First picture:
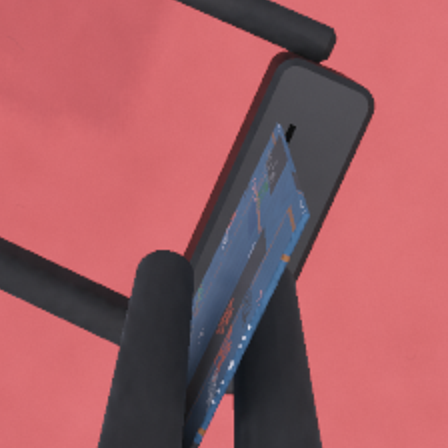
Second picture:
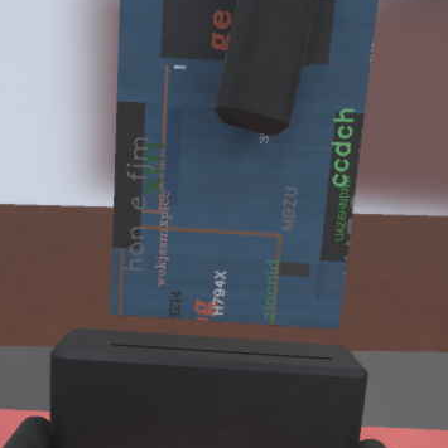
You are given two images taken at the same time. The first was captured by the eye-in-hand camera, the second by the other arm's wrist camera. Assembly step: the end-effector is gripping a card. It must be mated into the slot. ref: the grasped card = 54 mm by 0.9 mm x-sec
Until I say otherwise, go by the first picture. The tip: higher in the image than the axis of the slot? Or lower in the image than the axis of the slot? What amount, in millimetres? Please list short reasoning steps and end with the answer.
Tip at (225, 237), slot at (243, 236)
Gap along the axis ≈ 8.7 mm
Pushed straight in, it lands at (226, 227)
Its miss has a component of 7.9 px toward the top of the picture
Scale that way ≈ 4.44 px/mm
Offset = 7.9 / 4.44 = 1.8 mm
Answer: higher, 1.8 mm

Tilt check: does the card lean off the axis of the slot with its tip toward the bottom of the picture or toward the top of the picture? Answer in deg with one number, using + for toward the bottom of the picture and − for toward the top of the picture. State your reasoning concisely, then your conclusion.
Tip at (225, 237)
50 mm back along its center line: (218, 315)
If it were straight, that would be at (218, 315)
The difference has a component of 0.0 px toward the top of the picture
At about 6.25 px/mm, that's 0.0 / 6.25 = 0.0 mm
Its rear end leans asin(0.0 / 50) = 0° that way
Answer: 0

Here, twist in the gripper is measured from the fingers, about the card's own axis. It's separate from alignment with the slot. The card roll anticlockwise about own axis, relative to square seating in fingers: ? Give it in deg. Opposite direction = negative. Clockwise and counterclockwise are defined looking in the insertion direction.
-20

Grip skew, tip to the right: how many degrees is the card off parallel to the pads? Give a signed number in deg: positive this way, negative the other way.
2
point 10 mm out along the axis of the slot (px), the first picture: (243, 247)
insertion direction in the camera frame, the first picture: [0.08, -0.03, 1.00]
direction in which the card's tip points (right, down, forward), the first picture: [0.08, -0.03, 1.00]
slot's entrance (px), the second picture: (220, 351)
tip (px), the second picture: (223, 321)
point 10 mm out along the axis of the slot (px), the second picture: (223, 312)
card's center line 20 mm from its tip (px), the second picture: (229, 237)
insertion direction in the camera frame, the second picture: [-0.05, 0.98, 0.21]
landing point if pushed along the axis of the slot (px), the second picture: (220, 356)
